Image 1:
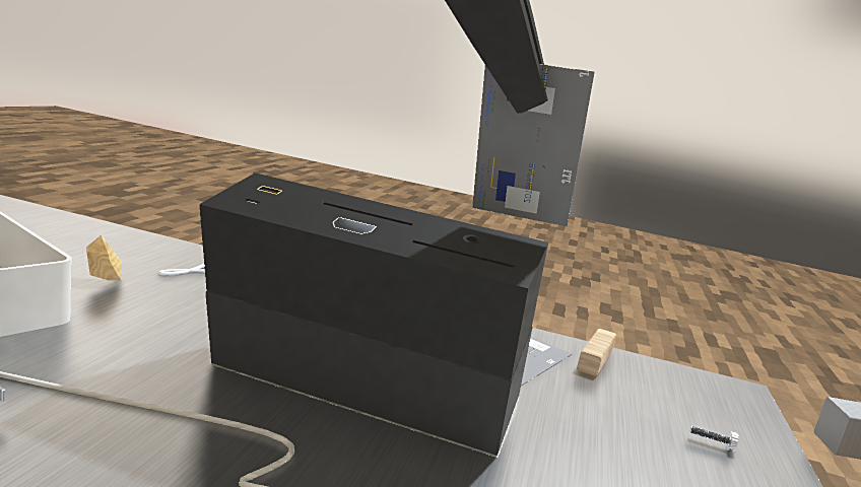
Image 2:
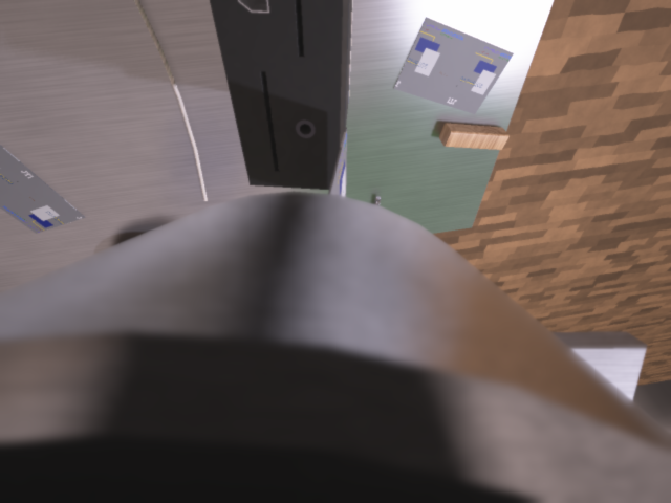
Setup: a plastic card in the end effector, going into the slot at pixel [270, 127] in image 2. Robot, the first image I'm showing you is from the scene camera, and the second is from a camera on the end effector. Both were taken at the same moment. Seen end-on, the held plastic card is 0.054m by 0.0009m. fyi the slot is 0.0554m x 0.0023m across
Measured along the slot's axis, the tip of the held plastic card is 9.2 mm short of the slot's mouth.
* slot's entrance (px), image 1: [462, 253]
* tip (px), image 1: [519, 216]
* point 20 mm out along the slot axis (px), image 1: [466, 219]
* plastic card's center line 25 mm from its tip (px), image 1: [524, 176]
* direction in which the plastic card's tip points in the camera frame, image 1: [-0.05, 0.85, 0.52]
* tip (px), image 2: [345, 173]
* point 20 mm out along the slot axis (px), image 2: [262, 149]
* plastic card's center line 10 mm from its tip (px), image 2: [343, 185]
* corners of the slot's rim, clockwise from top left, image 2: [260, 71], [265, 72], [278, 171], [274, 171]
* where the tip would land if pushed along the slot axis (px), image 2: [346, 163]
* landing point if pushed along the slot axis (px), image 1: [516, 231]

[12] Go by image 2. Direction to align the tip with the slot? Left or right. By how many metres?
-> left, 0.044 m

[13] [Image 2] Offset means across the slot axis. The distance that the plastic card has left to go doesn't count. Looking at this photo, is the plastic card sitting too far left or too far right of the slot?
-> It's sitting too far right.

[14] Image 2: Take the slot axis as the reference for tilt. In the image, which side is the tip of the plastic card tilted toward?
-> Right

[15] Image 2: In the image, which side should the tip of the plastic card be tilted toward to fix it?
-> Left

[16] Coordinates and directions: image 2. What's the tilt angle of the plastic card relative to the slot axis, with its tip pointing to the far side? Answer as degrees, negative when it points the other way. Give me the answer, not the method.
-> 0.3

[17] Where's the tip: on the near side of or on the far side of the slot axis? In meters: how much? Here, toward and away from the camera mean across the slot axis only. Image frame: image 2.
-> far side, 0.010 m

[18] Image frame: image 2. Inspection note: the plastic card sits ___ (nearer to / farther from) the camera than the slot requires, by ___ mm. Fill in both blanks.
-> Farther from, 10 mm

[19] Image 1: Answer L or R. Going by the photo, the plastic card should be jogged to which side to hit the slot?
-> L

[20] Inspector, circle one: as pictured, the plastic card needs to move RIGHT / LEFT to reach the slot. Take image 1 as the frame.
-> Left
